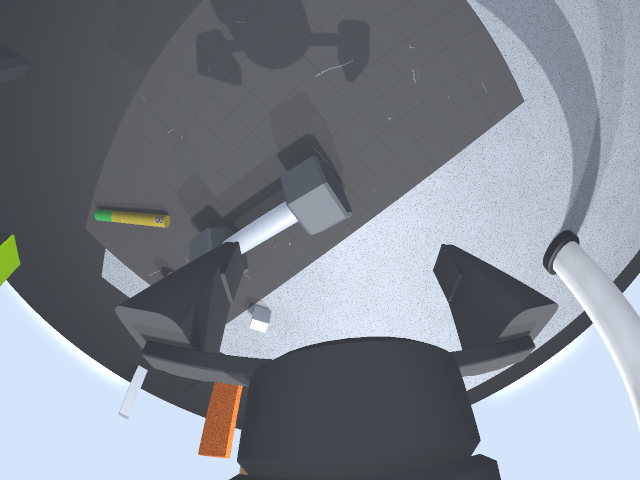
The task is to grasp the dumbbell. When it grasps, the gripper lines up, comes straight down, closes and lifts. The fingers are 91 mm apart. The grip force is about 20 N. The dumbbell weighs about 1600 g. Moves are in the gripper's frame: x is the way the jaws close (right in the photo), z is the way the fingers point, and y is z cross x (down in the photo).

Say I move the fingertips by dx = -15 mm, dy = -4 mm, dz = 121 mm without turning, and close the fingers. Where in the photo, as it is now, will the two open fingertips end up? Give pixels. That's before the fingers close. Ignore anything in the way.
[263, 166] and [368, 167]

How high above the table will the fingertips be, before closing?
47 mm

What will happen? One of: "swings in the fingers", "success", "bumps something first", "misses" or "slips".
slips
